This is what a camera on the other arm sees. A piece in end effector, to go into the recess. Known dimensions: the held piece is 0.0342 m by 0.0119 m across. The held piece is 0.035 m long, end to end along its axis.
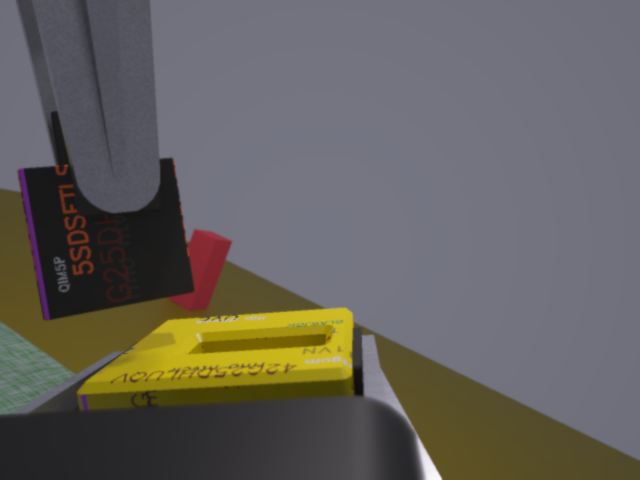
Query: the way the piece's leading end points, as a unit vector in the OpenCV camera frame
[0.14, 0.99, 0.05]
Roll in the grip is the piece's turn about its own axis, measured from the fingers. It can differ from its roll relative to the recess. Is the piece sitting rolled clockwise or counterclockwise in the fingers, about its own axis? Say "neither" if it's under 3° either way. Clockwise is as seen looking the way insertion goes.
clockwise
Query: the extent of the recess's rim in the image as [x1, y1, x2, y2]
[181, 326, 326, 352]
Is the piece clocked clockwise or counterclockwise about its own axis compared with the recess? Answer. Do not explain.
counterclockwise
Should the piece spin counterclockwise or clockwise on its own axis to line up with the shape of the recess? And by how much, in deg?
clockwise, 30°
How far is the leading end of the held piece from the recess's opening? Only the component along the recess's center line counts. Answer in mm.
12.4 mm
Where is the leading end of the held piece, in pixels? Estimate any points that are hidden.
(123, 303)
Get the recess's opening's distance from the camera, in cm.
12.2 cm
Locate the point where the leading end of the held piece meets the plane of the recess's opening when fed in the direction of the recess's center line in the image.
(130, 350)
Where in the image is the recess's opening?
(256, 338)
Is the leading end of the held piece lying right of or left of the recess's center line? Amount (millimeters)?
left, 31.2 mm
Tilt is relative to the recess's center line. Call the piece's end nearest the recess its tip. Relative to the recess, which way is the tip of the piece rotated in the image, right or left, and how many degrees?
Right, 2 degrees
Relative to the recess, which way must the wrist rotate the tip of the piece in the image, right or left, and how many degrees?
Left, 2 degrees
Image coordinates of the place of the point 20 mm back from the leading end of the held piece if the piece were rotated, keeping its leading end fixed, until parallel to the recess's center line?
(111, 225)
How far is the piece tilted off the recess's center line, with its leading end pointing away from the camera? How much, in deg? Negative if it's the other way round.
-5
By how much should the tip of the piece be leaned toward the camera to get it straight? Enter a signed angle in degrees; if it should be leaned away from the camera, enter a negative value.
-5°
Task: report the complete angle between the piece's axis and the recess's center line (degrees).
5°
